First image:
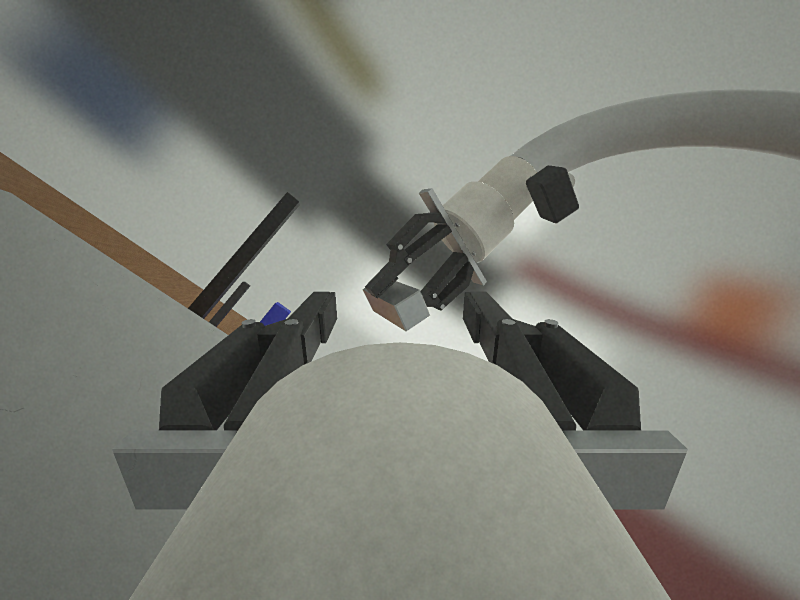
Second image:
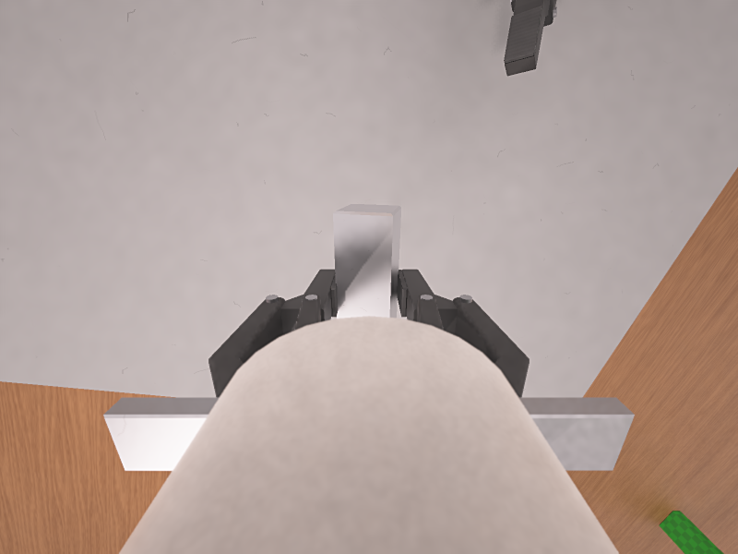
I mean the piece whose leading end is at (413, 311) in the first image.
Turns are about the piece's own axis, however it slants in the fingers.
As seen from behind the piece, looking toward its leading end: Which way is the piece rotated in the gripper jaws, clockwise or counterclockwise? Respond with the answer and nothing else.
counterclockwise

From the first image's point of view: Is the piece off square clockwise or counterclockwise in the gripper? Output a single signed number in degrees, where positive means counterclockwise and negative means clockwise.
-13

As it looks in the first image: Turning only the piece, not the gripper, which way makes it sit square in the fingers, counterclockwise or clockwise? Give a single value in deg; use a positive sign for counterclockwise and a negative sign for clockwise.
13

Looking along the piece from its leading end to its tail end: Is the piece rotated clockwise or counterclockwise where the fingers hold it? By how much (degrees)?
13 degrees clockwise
